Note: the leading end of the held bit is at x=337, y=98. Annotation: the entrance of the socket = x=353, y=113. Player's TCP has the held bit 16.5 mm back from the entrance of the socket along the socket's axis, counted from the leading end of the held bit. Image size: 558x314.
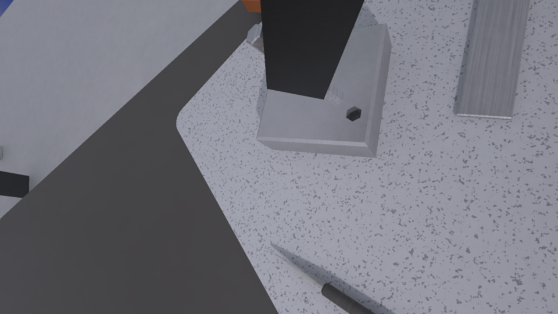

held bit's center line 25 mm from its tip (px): x=302, y=71
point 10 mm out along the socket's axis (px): x=348, y=104
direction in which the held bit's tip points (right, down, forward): [0.67, 0.26, 0.70]
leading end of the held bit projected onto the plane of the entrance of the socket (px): x=347, y=113

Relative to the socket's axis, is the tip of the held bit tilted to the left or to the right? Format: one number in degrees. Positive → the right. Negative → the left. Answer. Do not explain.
14

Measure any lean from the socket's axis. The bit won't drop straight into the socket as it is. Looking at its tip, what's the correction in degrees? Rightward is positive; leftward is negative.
-14°

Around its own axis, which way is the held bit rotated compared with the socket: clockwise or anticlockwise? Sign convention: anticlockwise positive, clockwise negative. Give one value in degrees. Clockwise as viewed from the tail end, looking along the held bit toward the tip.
1

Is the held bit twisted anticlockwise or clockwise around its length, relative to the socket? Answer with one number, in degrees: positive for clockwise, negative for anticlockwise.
-1
